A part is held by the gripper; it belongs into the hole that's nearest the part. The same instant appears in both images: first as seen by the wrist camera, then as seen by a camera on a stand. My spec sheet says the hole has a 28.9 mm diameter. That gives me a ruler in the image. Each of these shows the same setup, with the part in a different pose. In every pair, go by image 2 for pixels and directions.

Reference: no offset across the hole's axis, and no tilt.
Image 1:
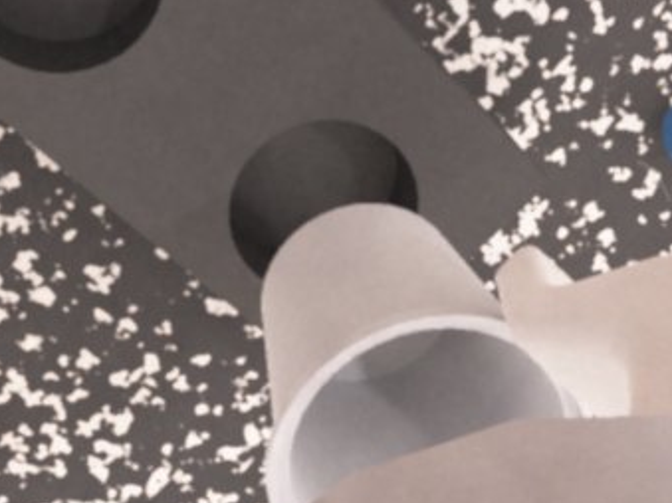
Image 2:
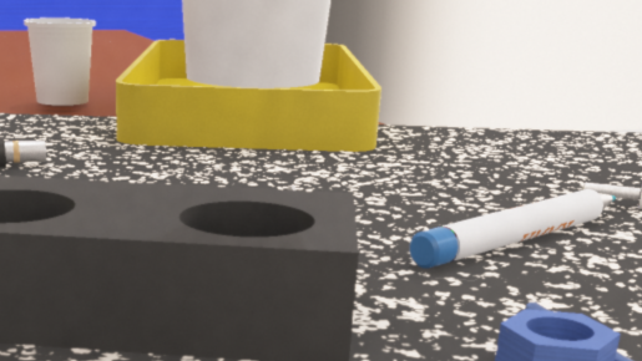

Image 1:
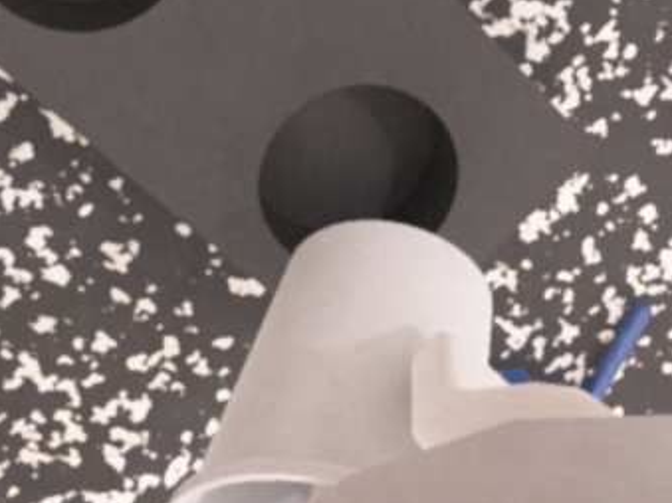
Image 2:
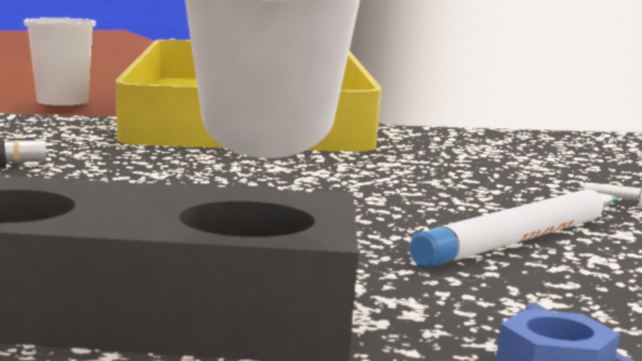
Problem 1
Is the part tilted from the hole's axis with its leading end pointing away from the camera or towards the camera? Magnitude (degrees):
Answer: Away, 32°
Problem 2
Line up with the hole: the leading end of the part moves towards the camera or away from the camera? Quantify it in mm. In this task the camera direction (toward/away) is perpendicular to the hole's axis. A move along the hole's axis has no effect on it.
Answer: Away, 5 mm
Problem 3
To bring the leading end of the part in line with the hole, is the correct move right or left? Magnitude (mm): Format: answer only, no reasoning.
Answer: Left, 3 mm
